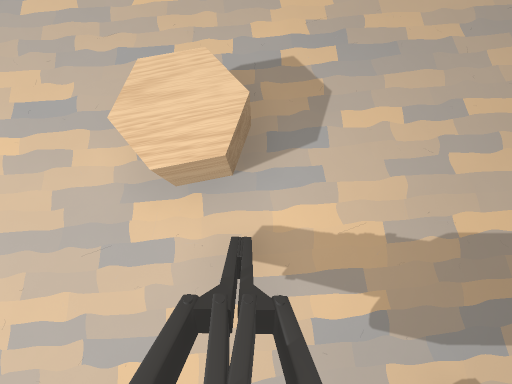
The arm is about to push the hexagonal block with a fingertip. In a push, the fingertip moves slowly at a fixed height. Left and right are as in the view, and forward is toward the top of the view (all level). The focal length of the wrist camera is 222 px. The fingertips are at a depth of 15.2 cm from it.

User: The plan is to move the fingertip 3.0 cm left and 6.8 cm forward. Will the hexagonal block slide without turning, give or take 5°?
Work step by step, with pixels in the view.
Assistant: The push goes from (241, 247) to (202, 153).
In the view, it goes mostly up.
The center of mass is at (189, 122). Projected to the push's height, it's at (194, 131).
The push's line passes through the center of mass.
Pushing up, through the center of mass, slides it with almost no turn.
Answer: Yes
